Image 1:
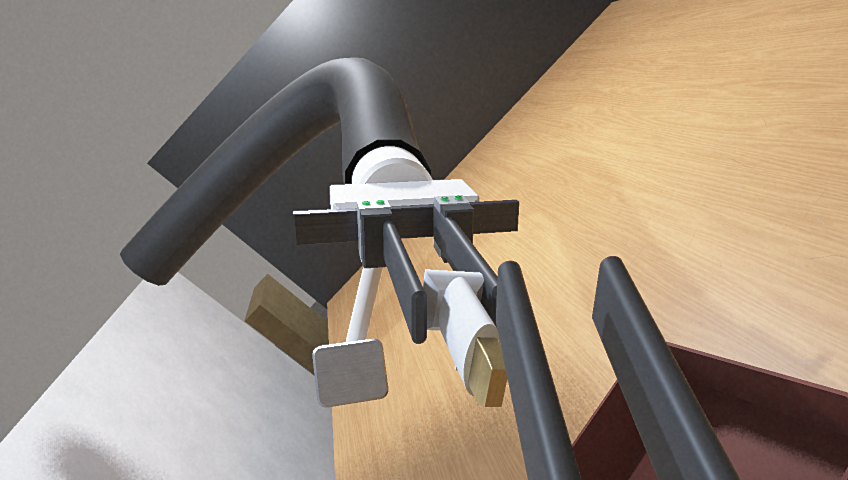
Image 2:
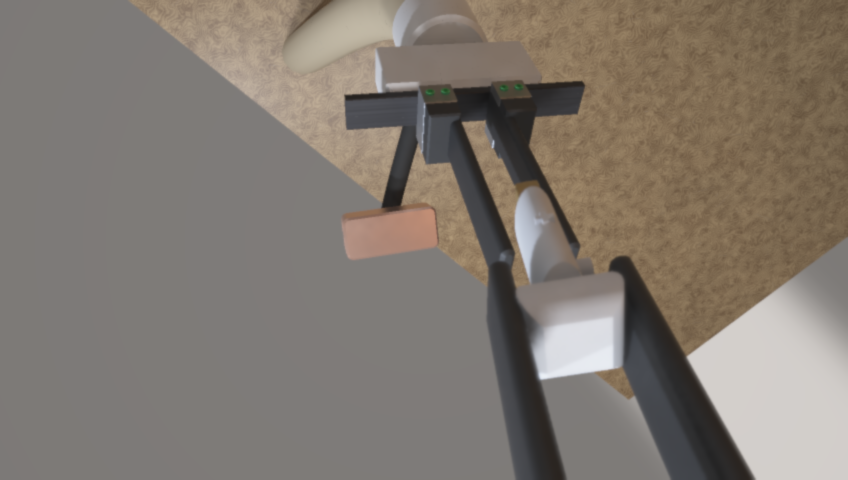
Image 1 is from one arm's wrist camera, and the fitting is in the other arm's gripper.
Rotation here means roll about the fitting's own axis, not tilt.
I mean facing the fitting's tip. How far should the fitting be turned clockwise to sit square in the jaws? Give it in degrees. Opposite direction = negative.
-8
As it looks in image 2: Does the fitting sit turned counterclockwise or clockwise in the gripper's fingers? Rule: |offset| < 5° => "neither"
counterclockwise
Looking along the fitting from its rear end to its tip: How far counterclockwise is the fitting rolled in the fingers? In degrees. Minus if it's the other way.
8
